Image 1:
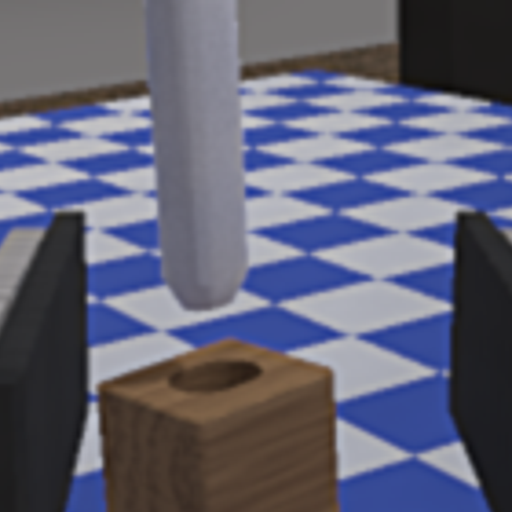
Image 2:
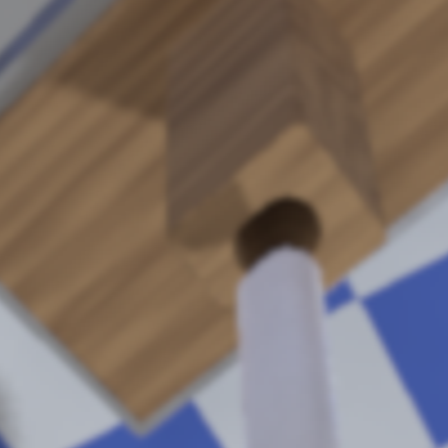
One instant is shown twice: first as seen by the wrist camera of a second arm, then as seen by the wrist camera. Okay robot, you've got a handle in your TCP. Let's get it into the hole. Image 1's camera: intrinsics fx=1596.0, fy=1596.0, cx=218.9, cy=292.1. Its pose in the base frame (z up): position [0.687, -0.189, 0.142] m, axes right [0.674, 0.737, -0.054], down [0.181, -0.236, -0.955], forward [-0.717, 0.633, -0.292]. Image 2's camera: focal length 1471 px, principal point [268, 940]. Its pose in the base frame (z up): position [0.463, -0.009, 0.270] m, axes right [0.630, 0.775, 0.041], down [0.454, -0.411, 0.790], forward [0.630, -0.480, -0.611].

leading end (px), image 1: [207, 303]
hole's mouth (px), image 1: [215, 376]
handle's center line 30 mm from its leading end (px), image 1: [193, 62]
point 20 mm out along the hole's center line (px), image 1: [206, 221]
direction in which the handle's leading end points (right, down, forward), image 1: [0.05, 0.95, 0.30]
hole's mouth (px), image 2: [277, 239]
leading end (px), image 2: [277, 272]
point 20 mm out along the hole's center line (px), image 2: [284, 317]
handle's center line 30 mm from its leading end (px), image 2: [288, 404]
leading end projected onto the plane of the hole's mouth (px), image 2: [274, 236]
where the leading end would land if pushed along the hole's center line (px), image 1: [211, 375]
